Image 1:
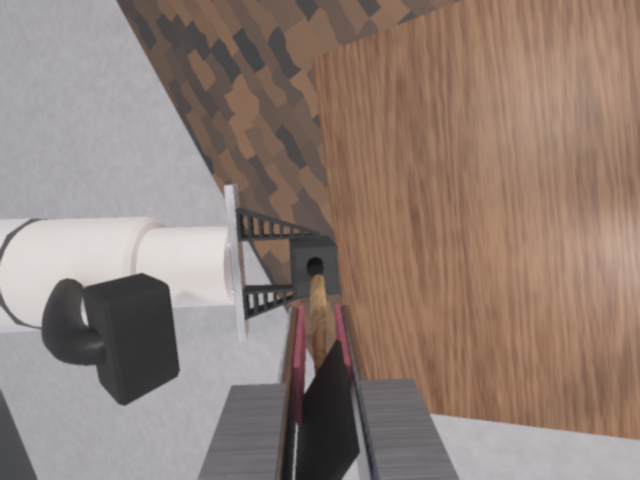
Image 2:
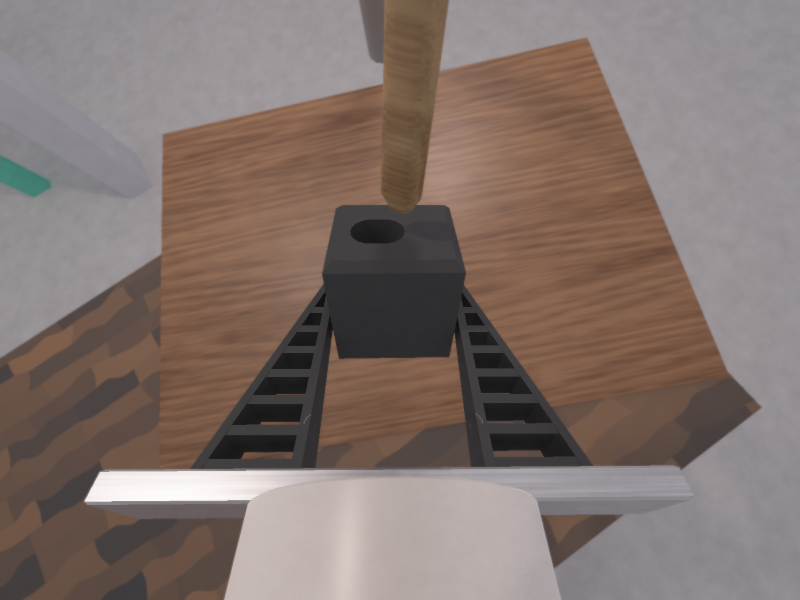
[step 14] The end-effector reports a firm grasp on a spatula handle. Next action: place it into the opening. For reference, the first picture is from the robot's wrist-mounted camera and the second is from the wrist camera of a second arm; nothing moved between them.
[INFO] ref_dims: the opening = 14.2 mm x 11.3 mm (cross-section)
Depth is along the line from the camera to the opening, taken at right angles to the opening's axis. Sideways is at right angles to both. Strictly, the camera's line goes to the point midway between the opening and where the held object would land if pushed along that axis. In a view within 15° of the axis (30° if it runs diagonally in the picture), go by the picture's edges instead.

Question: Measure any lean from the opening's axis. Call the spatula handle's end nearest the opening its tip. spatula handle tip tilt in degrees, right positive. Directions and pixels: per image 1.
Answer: 8

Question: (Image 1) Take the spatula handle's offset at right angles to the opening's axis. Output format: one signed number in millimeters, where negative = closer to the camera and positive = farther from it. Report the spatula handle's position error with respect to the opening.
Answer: 5.5

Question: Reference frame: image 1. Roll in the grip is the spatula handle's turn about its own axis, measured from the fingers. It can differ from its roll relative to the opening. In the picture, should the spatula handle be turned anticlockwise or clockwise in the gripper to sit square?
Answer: anticlockwise

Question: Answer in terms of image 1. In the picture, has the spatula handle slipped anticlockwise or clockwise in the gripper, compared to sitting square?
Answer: clockwise

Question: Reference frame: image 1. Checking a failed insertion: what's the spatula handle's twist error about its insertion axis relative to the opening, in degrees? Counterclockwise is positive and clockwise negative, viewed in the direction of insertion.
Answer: -28°
